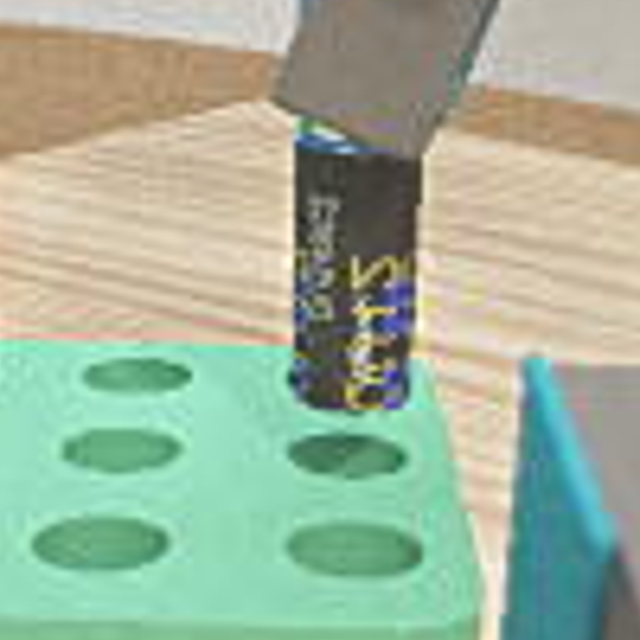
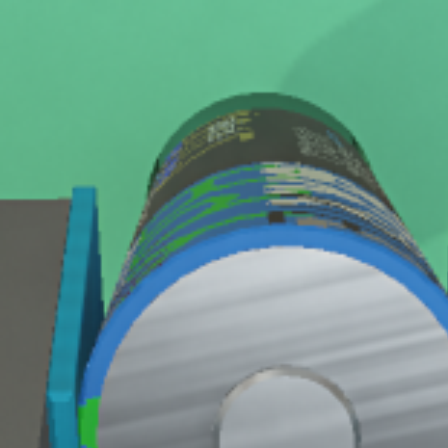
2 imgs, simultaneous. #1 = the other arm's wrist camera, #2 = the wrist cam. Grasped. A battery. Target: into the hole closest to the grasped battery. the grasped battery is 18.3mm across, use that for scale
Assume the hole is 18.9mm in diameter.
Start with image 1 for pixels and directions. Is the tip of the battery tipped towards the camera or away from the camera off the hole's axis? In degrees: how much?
0°
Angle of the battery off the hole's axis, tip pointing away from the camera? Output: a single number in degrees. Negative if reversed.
0
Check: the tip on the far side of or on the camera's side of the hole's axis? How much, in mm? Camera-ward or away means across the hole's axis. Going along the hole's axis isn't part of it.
0 mm
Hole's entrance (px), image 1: x=346, y=455
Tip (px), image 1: x=350, y=394
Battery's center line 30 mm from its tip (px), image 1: x=357, y=201
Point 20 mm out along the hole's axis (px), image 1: x=351, y=330
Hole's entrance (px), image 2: x=262, y=211
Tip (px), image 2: x=264, y=230
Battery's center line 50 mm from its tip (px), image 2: x=278, y=365
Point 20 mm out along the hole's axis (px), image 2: x=266, y=247
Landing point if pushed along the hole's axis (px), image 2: x=262, y=213
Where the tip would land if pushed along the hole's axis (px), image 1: x=347, y=455
